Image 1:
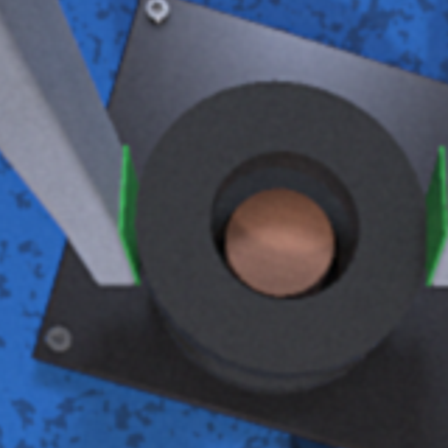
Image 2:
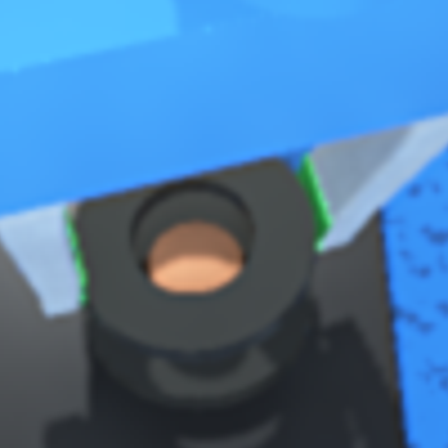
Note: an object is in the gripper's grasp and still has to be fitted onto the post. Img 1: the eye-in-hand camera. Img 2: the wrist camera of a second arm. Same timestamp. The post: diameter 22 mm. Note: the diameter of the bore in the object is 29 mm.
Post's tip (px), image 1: [279, 241]
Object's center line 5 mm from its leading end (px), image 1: [284, 228]
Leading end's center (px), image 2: [194, 247]
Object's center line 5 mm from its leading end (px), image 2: [192, 237]
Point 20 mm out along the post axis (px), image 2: [195, 219]
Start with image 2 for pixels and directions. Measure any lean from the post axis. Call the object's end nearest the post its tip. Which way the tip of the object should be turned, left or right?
It should be turned to the left.
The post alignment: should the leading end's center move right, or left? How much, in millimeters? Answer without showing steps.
0.3 mm right
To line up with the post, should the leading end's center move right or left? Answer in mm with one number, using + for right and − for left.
0.3
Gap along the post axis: 5.3 mm
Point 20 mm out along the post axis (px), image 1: [285, 201]
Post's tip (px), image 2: [196, 263]
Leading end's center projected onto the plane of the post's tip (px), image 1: [279, 248]
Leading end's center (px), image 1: [281, 238]
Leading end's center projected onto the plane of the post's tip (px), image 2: [194, 258]
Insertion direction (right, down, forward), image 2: [0.02, 0.63, 0.77]
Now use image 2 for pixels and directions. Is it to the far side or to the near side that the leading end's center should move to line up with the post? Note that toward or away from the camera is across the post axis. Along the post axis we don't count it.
Near side
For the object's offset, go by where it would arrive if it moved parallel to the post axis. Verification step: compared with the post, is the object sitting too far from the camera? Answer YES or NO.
YES
